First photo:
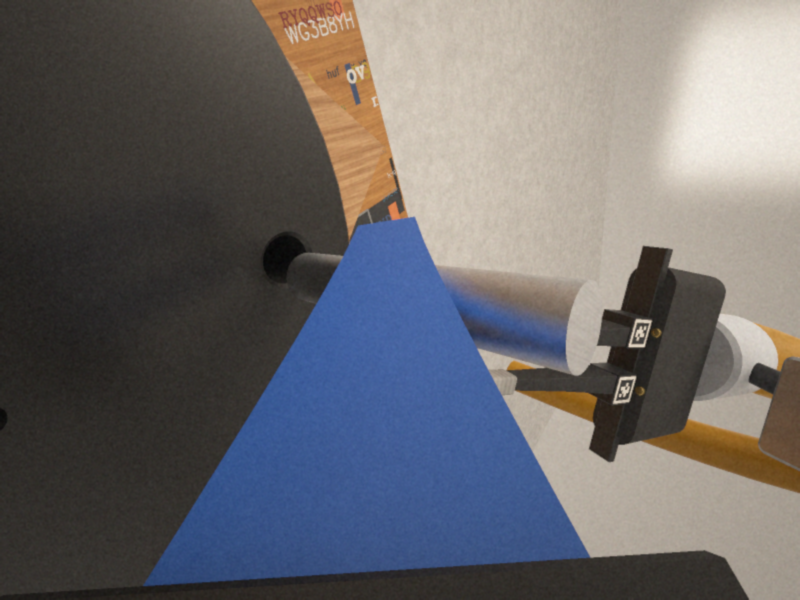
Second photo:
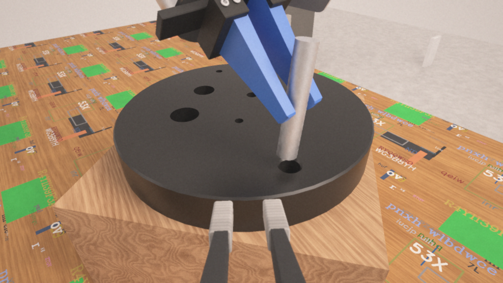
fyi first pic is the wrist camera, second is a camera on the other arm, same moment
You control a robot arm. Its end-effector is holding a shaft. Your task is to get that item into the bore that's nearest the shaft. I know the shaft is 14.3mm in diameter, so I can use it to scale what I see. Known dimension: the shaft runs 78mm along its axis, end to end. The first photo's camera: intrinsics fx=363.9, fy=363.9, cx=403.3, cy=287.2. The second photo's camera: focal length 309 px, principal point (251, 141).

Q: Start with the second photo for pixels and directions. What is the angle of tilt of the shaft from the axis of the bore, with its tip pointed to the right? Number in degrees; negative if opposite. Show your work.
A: Tip at (286, 154)
50 mm back along its center line: (299, 86)
If it were straight, that would be at (291, 88)
The difference has a component of 7.4 px to the right
At about 1.66 px/mm, that's 7.4 / 1.66 = 4.5 mm
Its rear end leans asin(4.5 / 50) = 5° that way, so its tip points to the left
Answer: -5

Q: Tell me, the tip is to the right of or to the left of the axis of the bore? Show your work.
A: Tip at (286, 154), bore at (289, 165)
Gap along the axis ≈ 10.4 mm
Pushed straight in, it lands at (285, 166)
Its miss has a component of 3.9 px to the left
Scale that way ≈ 1.41 px/mm
Offset = 3.9 / 1.41 = 2.8 mm
Answer: left

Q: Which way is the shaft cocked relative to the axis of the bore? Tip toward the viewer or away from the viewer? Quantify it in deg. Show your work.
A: If it were straight, the shaft would be seen about 52° from end-on
It's seen about 58° from end-on
Its rear end leans 58 - 52 = 6° away from the viewer, so its tip points toward the viewer
Answer: toward, 6°

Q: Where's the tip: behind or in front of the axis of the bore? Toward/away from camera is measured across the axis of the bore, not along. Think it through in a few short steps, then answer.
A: The second photo: tip at (286, 154), bore at (289, 165)
The first photo: tip at (308, 276), bore at (288, 260)
Let g be the gap along the axis, d the offset away from the second photo's camera, and s the offset to the right in the second photo
s ≈ -2.8 mm
In the second photo it looks 7.1 mm out along the axis: 0.77 g + 0.64 d + 0.01 s = 7.1
In the first photo it looks 7.0 mm out along the axis: 0.55 g - 0.84 d - 0.03 s = 7.0
Solving: g = 10.4 mm, d = -1.4 mm
Answer: in front
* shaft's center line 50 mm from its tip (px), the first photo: (438, 300)
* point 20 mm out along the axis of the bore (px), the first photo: (327, 273)
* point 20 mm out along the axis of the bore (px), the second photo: (291, 142)
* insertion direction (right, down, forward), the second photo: [0.01, 0.82, 0.58]
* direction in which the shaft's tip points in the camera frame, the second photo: [-0.09, 0.86, 0.50]
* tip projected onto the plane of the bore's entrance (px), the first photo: (289, 270)
